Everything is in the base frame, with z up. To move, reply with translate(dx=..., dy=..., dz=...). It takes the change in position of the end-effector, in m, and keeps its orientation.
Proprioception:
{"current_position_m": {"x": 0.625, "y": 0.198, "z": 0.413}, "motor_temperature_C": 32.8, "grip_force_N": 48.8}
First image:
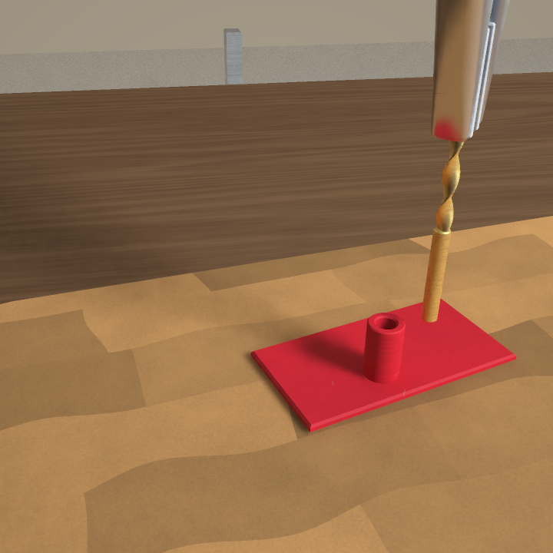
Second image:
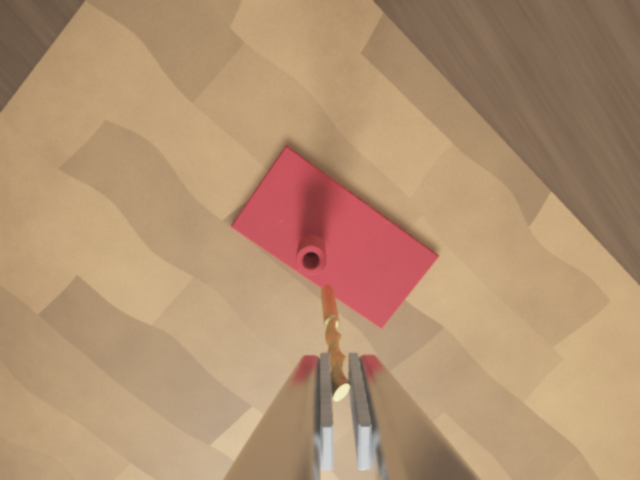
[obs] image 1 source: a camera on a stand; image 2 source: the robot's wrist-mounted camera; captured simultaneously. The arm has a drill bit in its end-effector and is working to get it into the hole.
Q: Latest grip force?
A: 48.8 N
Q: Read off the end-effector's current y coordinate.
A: 0.198
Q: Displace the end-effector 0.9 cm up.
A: translate(dx=0.000, dy=0.000, dz=0.009)
